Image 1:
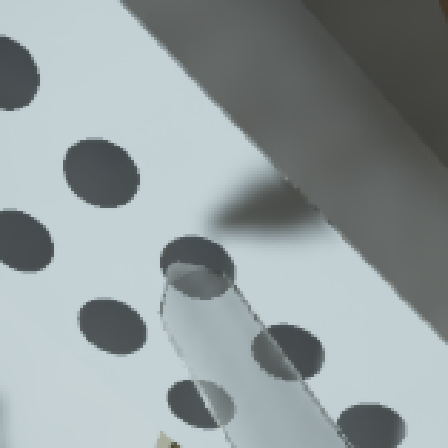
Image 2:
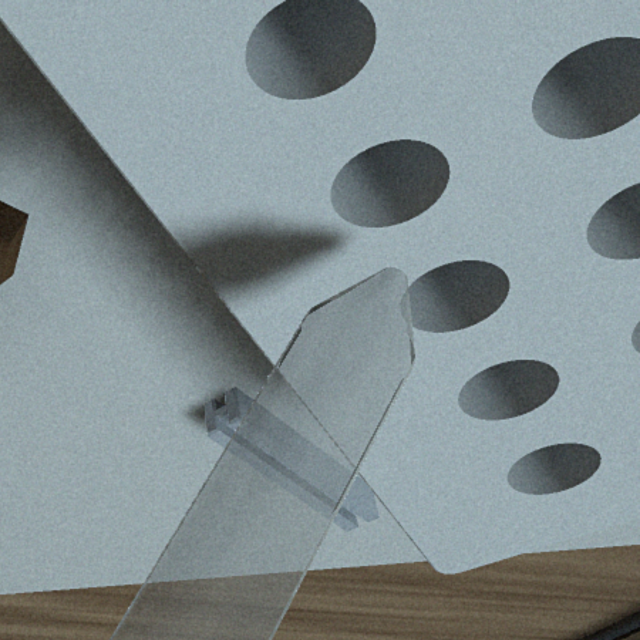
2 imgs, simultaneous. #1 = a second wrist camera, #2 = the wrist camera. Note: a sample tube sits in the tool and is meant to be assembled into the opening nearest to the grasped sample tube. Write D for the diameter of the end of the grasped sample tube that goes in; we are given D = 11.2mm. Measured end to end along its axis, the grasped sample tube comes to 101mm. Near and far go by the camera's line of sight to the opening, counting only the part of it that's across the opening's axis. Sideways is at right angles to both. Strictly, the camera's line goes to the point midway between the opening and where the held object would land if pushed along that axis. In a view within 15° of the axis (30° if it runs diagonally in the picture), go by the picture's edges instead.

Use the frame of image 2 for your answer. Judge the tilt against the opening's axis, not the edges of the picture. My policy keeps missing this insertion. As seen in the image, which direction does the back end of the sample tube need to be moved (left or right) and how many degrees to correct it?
Right, 30 degrees
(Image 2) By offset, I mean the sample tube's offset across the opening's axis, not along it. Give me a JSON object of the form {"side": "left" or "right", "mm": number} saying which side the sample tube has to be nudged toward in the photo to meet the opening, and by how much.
{"side": "right", "mm": 2}
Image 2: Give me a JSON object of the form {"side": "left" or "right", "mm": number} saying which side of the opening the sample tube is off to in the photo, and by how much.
{"side": "left", "mm": 2}
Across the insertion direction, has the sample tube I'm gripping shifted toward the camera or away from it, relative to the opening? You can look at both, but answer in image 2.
It has shifted away from the camera.
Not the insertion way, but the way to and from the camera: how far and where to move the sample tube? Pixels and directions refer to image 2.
5 mm closer to the camera
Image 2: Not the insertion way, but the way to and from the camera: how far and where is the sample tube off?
5 mm too far from the camera
